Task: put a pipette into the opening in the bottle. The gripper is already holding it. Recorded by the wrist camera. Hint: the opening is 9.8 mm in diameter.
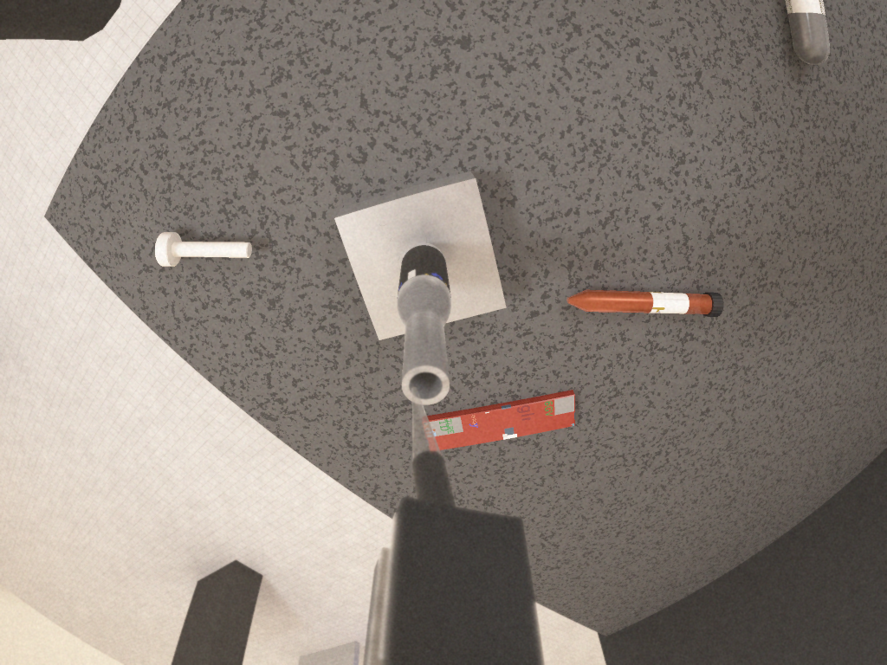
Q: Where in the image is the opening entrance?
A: (425, 385)
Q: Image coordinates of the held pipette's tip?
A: (414, 388)
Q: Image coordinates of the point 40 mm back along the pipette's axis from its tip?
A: (430, 475)
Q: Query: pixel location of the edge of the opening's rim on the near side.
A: (425, 371)
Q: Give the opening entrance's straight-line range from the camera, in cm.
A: 13.0 cm
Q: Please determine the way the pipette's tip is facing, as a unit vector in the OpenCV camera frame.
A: [-0.14, -0.35, 0.93]
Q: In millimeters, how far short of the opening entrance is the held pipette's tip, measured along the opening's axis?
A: 1.2 mm
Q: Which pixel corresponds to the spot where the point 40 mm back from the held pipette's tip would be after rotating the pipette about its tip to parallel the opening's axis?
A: (412, 494)
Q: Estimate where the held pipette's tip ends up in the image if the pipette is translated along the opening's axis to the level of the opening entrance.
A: (414, 386)
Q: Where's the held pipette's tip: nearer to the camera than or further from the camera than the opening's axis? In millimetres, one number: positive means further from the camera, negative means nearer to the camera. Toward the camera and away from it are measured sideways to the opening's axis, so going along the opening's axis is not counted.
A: 0.1
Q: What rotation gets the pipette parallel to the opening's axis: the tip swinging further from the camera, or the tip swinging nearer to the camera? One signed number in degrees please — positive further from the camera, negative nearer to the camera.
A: -8
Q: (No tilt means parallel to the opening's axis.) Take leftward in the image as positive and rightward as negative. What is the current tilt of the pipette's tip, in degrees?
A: 5°
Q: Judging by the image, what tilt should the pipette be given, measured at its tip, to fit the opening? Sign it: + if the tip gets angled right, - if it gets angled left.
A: 5°
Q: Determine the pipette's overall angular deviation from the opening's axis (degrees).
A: 9°
